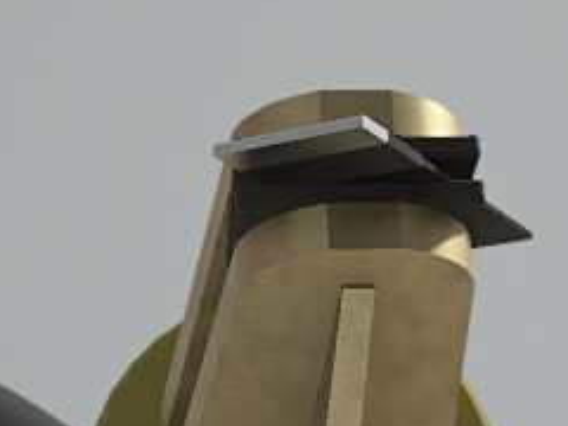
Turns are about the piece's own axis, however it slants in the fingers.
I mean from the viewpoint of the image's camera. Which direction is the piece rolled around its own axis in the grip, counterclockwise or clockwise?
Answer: clockwise
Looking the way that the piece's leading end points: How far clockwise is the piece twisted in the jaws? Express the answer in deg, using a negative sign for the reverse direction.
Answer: -7
